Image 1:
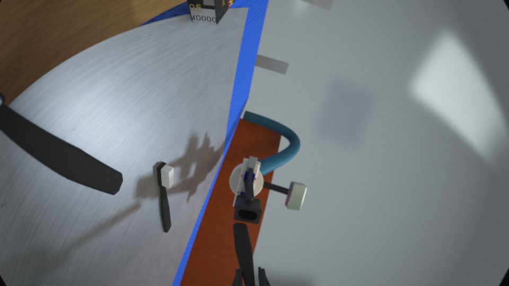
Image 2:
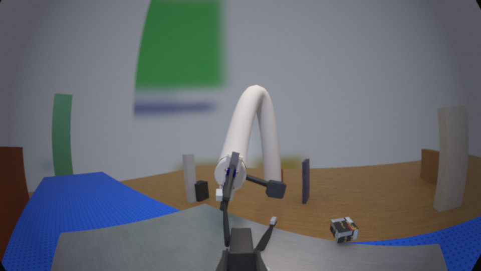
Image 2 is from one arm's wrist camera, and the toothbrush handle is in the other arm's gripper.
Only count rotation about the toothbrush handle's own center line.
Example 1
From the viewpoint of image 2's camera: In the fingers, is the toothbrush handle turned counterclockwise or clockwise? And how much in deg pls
8.8 deg counterclockwise

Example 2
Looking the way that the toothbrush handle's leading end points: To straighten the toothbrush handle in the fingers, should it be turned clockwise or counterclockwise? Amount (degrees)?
8.8 deg counterclockwise
